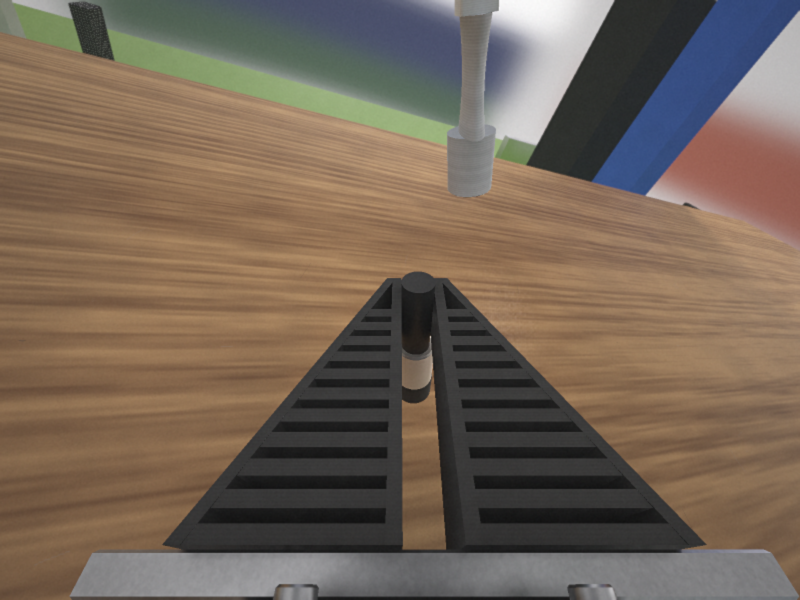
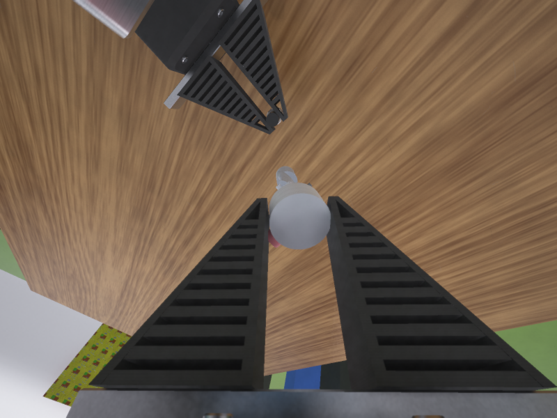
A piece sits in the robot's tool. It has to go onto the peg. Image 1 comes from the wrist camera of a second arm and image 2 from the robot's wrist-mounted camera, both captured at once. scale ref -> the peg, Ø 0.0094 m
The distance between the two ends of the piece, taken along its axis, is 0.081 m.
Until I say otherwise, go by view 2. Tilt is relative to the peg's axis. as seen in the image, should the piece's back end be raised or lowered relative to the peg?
it should be lowered.

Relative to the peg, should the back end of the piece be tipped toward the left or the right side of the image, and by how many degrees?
Toward the left side, 5 degrees

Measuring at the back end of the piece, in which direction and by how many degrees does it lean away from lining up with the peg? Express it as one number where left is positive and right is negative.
-5°

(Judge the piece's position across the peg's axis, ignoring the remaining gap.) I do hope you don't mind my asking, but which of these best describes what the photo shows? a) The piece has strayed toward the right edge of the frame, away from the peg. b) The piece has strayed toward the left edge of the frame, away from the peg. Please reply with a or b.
a

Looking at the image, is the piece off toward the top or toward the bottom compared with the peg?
It's off toward the bottom of the image.

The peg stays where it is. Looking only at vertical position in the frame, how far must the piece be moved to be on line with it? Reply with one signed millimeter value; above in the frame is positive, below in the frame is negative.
+37.7 mm
